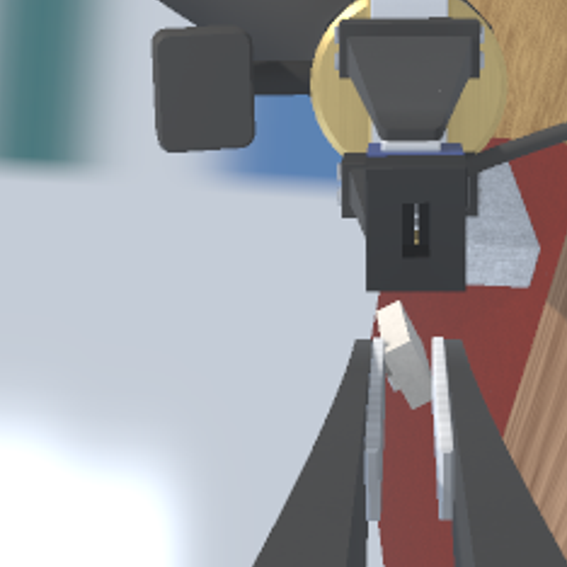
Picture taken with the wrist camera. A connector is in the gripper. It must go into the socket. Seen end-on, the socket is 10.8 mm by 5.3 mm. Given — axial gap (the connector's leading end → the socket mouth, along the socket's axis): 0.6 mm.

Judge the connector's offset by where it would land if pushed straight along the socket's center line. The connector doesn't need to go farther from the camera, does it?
No, it doesn't.
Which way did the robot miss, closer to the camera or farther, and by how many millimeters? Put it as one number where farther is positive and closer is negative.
+19.3 mm
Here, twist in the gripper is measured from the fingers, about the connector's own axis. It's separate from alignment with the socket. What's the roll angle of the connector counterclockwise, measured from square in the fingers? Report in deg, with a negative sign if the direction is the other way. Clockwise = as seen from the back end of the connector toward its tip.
26
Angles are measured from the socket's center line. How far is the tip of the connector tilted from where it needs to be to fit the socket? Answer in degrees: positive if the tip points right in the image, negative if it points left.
-6°
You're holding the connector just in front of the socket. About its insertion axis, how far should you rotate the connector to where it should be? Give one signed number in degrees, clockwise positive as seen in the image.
+26°
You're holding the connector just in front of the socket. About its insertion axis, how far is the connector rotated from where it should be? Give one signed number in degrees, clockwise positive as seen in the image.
-26°
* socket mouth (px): (416, 230)
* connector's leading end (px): (399, 327)
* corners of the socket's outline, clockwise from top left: (401, 203), (430, 202), (430, 258), (402, 258)
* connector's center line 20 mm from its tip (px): (409, 370)
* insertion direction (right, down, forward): [-0.02, -0.28, 0.96]
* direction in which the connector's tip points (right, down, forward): [-0.12, -0.28, 0.95]
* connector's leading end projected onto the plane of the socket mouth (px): (399, 326)
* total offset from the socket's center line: 19.6 mm
